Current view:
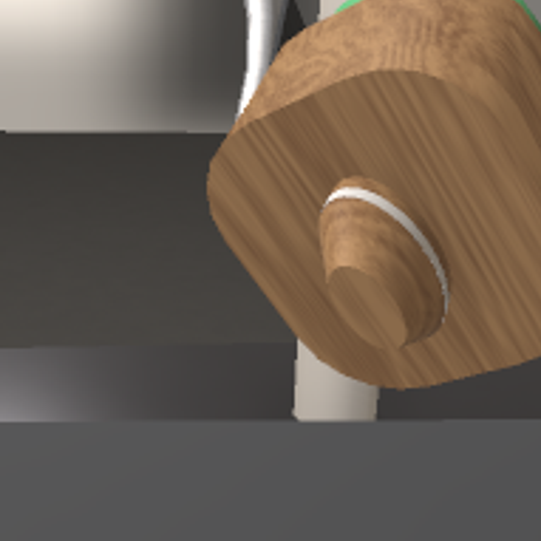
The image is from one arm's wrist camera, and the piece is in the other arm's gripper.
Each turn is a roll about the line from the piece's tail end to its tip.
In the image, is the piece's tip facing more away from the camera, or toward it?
Toward
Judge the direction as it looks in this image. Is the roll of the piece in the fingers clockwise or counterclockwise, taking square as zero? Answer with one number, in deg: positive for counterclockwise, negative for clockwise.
24
